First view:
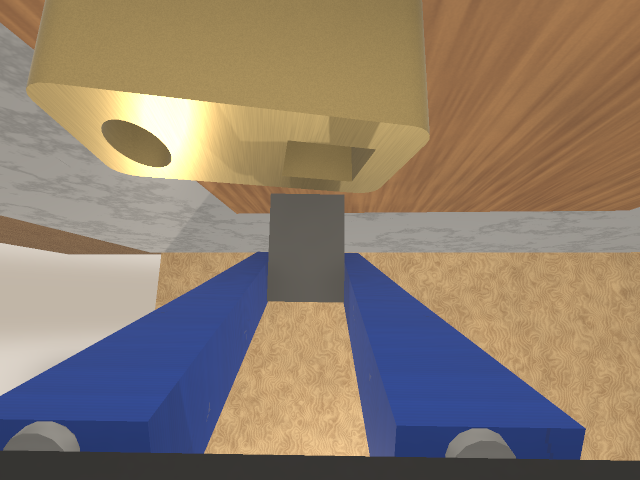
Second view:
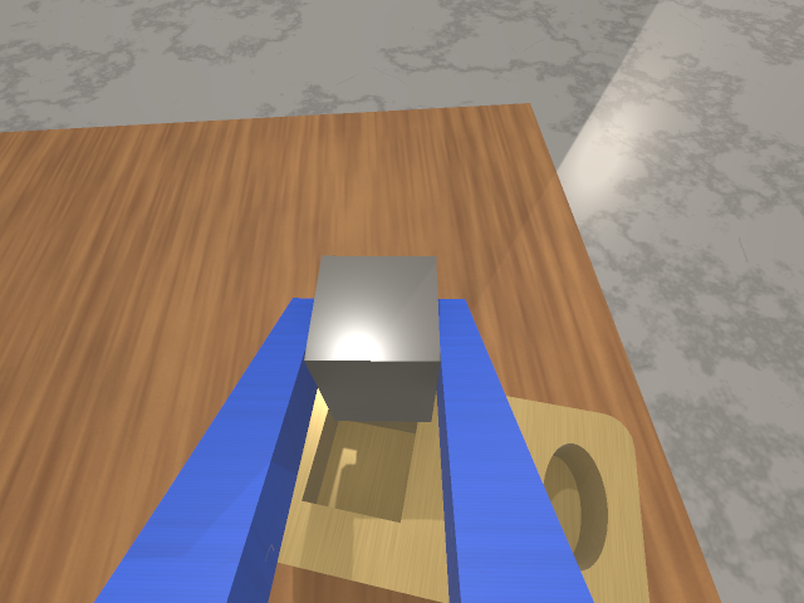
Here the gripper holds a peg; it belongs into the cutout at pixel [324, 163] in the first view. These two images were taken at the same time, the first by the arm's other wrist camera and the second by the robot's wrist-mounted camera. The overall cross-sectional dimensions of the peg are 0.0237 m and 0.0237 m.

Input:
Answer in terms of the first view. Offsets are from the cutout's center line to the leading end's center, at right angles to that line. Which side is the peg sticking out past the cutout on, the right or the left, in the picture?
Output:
left
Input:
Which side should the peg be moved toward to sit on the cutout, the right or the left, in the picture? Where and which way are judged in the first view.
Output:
right
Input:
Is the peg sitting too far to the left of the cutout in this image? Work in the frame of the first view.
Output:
Yes
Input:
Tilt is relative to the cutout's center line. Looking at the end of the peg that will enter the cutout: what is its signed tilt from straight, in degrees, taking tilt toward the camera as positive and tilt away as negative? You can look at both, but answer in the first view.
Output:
3°
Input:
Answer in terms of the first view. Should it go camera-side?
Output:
Yes.
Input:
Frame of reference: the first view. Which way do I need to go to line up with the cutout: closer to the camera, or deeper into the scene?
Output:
Closer to the camera.
